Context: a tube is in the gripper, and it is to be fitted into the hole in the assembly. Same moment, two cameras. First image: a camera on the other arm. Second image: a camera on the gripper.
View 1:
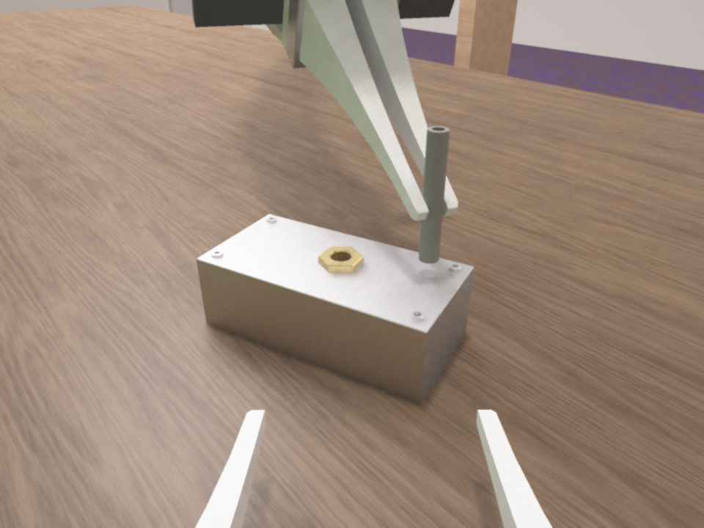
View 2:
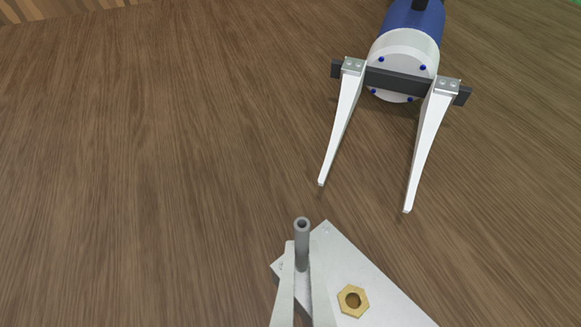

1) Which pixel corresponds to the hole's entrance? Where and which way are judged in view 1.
(340, 255)
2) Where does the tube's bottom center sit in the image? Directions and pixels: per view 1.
(428, 258)
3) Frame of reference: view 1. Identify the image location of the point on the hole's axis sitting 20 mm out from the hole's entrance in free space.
(340, 204)
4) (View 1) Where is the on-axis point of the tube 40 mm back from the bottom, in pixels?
(437, 146)
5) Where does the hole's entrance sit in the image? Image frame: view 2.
(353, 299)
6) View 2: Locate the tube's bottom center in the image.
(301, 263)
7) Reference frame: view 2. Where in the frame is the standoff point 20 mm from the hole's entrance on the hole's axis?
(359, 287)
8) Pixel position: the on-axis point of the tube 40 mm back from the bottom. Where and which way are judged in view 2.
(301, 229)
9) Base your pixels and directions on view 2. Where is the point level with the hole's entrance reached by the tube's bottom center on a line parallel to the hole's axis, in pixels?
(301, 265)
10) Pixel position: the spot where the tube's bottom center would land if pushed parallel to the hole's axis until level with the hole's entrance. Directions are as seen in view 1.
(428, 266)
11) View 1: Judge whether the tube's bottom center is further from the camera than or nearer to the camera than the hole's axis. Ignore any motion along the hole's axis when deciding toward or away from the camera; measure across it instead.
Nearer
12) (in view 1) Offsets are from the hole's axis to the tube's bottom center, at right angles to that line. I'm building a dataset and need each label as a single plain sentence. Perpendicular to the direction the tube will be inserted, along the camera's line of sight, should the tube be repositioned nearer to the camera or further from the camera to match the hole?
It should be repositioned further from the camera.
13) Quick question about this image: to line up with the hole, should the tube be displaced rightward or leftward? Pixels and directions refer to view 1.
It should be displaced leftward.
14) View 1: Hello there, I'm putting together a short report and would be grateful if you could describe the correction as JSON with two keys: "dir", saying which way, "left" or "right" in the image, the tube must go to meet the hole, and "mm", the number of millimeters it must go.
{"dir": "left", "mm": 31.1}
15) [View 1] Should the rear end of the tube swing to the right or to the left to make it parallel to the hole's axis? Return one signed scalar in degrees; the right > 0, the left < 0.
0
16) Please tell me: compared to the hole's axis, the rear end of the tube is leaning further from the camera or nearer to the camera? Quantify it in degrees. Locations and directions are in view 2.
Nearer, 1°
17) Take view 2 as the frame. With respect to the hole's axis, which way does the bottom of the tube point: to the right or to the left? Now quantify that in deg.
0°
